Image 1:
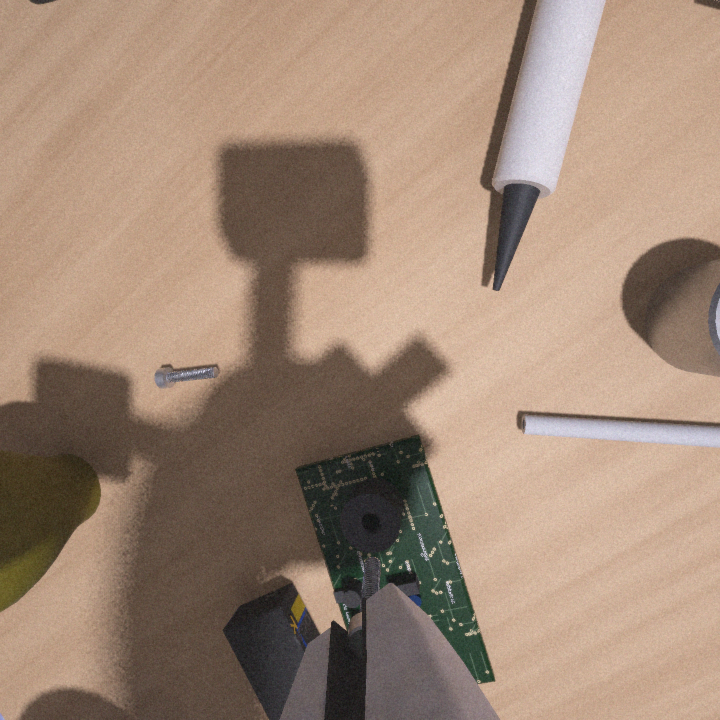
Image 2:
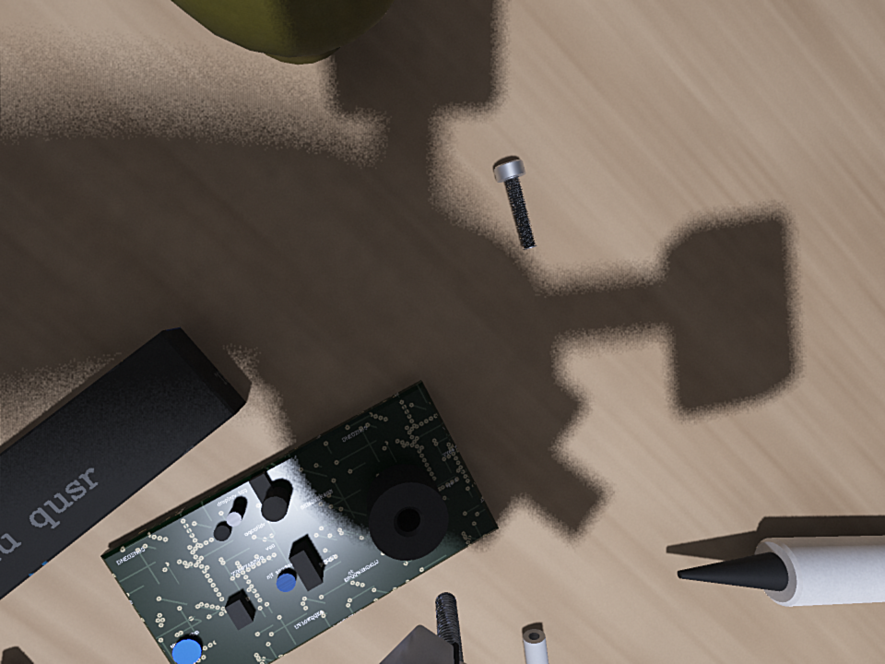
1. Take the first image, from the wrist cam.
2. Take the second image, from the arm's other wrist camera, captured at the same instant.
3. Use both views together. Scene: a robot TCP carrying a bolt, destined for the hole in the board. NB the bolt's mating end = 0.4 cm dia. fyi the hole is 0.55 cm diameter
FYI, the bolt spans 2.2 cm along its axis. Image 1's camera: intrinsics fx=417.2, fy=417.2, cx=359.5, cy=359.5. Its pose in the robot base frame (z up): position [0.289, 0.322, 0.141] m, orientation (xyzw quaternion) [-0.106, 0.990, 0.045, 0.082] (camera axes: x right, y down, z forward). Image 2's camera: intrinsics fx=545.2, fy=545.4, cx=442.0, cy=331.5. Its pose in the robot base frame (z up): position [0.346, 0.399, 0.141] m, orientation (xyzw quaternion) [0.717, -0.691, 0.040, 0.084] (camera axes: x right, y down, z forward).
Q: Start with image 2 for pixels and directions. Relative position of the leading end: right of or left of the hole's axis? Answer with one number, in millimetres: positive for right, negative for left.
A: 2.4
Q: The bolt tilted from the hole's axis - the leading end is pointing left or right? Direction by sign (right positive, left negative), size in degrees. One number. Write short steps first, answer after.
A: Leading end at (445, 601)
10 mm back along its center line: (449, 641)
If it were straight, that would be at (456, 634)
The difference has a component of 9.0 px left
At about 6.13 px/mm, that's 9.0 / 6.13 = 1.5 mm
Its tail end leans asin(1.5 / 10) = 9° that way, so its leading end points right
So: 9
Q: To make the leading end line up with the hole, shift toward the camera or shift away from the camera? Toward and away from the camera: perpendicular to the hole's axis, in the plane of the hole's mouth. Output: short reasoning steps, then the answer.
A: Image 2: leading end at (445, 601), hole at (409, 521)
Image 1: leading end at (372, 563), hole at (369, 523)
Let g be the gap along the axis, d the offset away from image 2's camera, and s the offset to the right in image 2
s ≈ 2.4 mm
In image 2 it looks 15.2 mm out along the axis: 0.4 g + 0.91 d - 0.02 s = 15.2
In image 1 it looks 8.2 mm out along the axis: 0.45 g - 0.36 d - 0.82 s = 8.2
Solving: g = 26.6 mm, d = 5.0 mm
So: Toward
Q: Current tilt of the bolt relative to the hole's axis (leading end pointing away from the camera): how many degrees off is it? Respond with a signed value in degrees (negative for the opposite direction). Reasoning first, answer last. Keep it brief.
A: Leading end at (445, 601)
10 mm back along its center line: (449, 641)
If it were straight, that would be at (456, 634)
The difference has a component of 4.1 px away from the camera
At about 5.64 px/mm, that's 4.1 / 5.64 = 0.7 mm
Its tail end leans asin(0.7 / 10) = 4° that way, so its leading end points toward the camera
So: -4
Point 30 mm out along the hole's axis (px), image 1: (350, 582)
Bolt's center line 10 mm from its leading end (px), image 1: (370, 595)
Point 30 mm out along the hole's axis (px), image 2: (428, 591)
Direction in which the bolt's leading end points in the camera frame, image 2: [-0.05, -0.18, 0.98]
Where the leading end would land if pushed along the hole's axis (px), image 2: (425, 537)
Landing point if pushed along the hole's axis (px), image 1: (385, 515)
